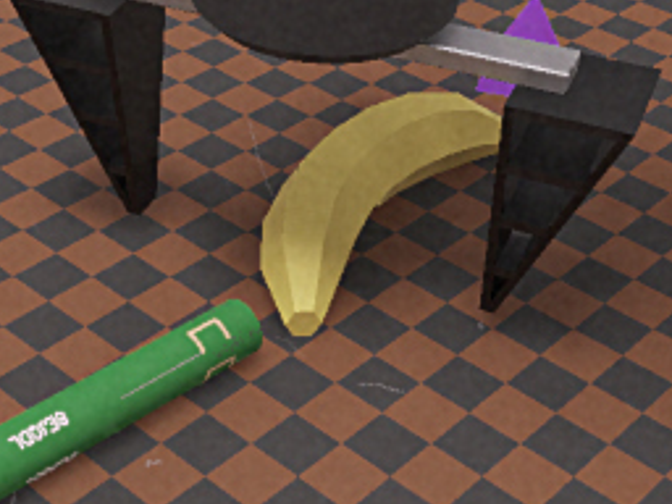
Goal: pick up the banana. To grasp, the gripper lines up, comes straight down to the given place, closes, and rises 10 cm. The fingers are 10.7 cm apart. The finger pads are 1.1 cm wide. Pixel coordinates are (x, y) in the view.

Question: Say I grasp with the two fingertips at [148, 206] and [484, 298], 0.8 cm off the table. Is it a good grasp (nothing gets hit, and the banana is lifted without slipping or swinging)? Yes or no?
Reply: Yes
